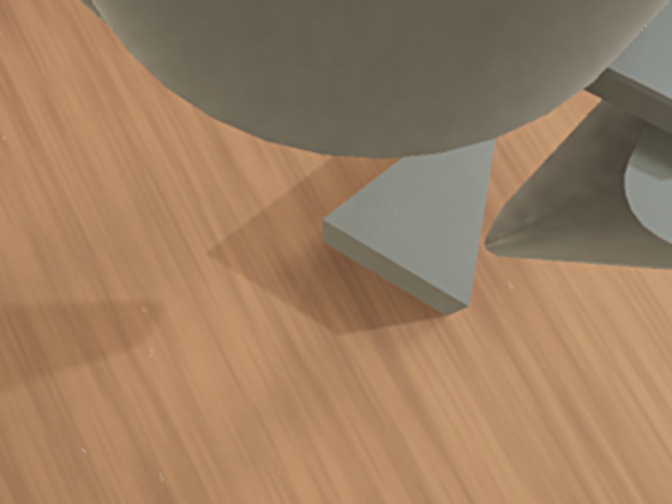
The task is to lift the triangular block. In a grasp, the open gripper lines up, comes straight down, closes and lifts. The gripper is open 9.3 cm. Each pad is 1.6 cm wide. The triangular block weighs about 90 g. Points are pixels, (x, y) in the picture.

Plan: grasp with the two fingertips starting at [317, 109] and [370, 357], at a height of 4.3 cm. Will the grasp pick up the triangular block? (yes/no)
no
